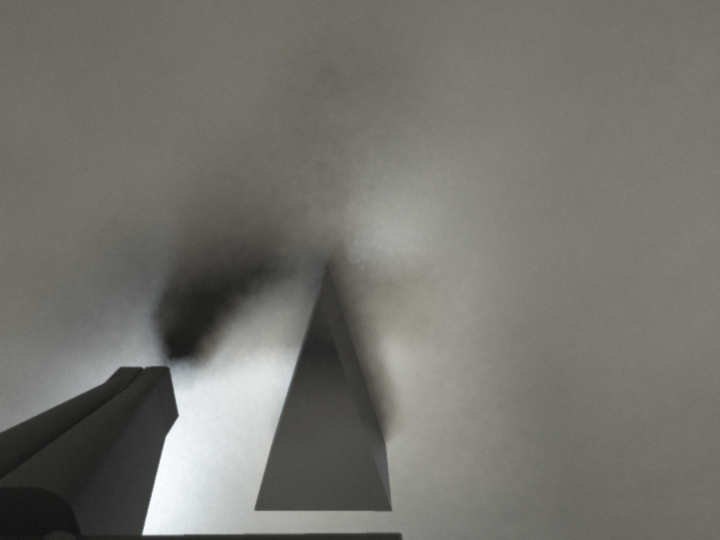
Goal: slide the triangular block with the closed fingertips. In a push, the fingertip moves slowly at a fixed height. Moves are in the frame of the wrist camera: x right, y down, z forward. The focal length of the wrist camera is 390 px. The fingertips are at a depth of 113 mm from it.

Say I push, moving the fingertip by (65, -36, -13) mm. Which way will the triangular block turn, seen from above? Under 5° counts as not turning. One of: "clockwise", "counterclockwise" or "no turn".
clockwise
